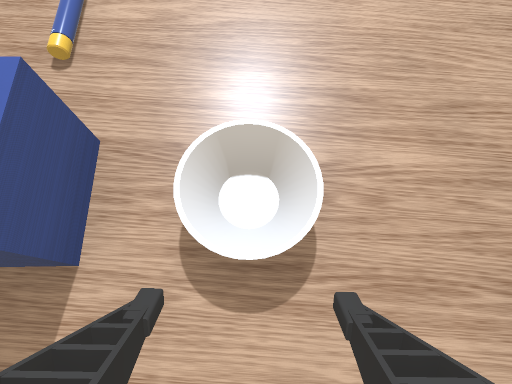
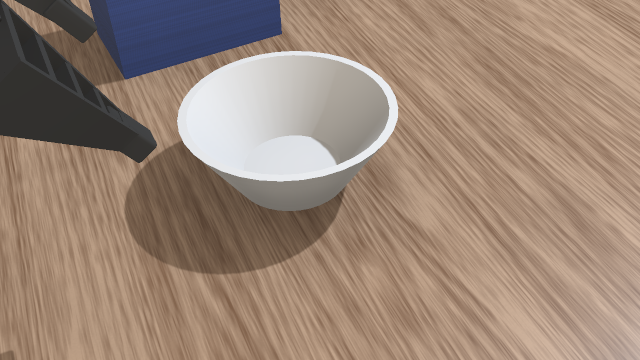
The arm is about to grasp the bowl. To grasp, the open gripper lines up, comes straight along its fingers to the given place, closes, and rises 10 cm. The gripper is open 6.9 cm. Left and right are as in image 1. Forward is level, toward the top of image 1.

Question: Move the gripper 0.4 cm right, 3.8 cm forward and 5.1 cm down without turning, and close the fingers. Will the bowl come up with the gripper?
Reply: No.

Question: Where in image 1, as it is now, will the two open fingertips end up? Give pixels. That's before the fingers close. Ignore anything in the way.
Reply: (198, 231) and (312, 234)

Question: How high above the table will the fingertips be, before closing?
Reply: 1.5 cm

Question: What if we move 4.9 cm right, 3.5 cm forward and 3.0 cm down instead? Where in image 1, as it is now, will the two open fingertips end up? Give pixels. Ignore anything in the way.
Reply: (276, 227) and (403, 230)

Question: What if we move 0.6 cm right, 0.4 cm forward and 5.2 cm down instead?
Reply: (199, 290) and (319, 292)

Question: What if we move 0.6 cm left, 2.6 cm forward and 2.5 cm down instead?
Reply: (171, 243) and (305, 246)

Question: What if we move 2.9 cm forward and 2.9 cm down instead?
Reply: (184, 238) and (314, 241)

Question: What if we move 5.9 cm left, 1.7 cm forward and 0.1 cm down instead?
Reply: (29, 253) and (191, 256)

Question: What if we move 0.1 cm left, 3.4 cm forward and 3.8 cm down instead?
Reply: (186, 232) and (308, 235)
